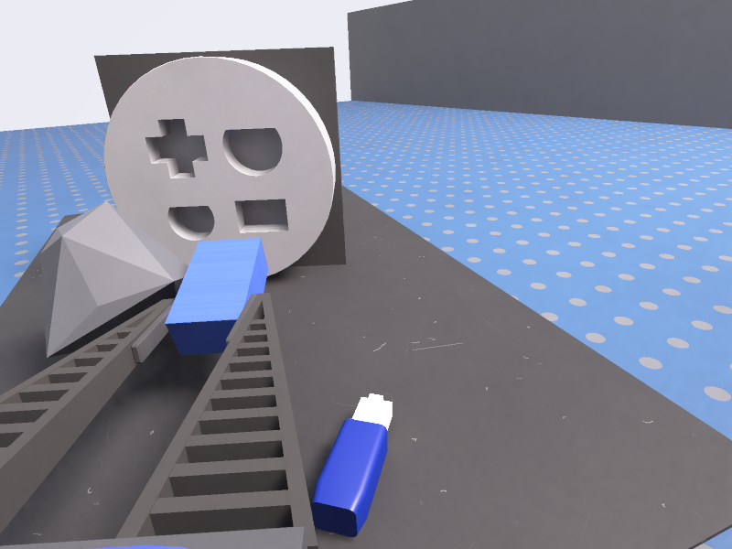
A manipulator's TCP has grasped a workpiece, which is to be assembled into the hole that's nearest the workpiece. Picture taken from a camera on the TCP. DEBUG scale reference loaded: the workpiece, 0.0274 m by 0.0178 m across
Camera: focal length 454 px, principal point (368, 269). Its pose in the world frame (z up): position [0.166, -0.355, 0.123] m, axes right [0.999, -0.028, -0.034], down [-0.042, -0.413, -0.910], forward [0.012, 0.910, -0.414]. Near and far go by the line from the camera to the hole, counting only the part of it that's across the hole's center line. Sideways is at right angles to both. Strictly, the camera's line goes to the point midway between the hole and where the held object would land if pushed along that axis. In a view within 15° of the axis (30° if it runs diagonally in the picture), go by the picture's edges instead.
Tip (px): (234, 255)
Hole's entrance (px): (262, 216)
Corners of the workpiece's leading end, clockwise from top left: (198, 241), (260, 237), (268, 268), (209, 272)
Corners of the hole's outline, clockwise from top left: (234, 201), (285, 198), (288, 230), (239, 232)
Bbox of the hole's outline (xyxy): [234, 198, 288, 232]
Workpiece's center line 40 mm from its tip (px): (215, 319)
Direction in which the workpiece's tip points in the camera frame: [-0.04, -0.64, 0.77]
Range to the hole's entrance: 27.1 cm
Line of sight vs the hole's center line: 21 deg
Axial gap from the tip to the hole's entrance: 61 mm
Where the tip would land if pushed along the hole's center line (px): (260, 214)

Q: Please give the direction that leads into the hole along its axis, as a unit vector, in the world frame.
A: [0.00, 1.00, 0.00]

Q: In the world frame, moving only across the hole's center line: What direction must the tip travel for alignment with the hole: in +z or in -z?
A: -z

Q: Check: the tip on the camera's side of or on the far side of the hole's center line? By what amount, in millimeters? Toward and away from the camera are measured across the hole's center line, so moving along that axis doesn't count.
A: 0 mm

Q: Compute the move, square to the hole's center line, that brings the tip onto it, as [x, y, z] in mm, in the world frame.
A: [1.1, 0.0, -0.9]

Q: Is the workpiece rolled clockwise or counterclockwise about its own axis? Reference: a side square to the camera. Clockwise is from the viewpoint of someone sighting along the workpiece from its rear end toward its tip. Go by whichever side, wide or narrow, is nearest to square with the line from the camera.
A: Counterclockwise

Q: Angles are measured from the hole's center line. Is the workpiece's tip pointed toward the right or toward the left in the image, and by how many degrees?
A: Toward the left, 9°

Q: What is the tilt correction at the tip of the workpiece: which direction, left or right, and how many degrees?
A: Right, 9°

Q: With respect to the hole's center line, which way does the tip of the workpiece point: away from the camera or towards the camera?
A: Towards
